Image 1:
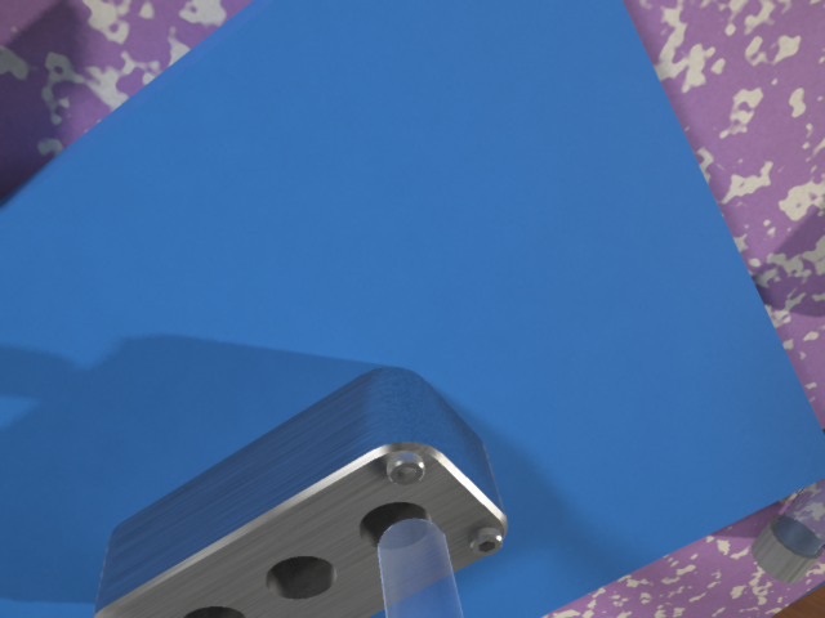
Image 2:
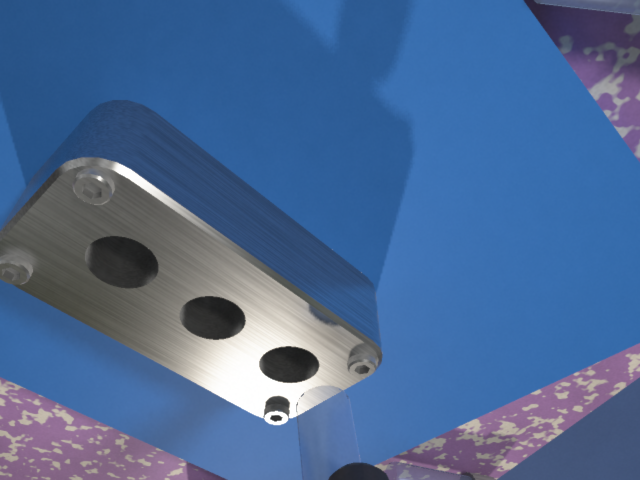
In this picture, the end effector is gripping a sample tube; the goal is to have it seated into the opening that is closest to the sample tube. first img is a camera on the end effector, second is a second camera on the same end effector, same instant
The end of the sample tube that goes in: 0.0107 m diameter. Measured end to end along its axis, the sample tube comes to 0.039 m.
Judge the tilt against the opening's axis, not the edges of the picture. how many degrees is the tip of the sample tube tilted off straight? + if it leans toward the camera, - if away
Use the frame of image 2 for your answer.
-1.7°
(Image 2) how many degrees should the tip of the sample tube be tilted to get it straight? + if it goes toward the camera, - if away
+1.7°
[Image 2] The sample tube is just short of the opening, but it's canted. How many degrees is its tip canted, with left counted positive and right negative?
+5.8°
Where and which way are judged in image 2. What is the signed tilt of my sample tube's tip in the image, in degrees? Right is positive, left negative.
-5.8°
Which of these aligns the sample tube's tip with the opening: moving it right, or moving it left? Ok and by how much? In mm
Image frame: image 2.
Left, 6.8 mm
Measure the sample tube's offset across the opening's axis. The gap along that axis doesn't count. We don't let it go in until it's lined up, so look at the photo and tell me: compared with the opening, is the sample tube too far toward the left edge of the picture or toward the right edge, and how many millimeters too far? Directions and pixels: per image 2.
Toward the right edge, 6.8 mm
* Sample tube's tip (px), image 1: (411, 540)
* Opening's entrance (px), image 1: (395, 526)
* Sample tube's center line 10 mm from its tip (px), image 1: (420, 593)
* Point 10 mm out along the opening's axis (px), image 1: (403, 577)
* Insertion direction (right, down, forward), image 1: [-0.14, -0.58, 0.80]
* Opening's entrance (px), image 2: (289, 365)
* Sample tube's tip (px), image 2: (322, 400)
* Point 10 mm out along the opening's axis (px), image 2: (287, 407)
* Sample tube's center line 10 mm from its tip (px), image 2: (328, 446)
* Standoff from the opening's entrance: 8.2 mm
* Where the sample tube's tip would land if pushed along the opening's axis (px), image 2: (322, 366)
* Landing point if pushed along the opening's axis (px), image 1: (404, 499)
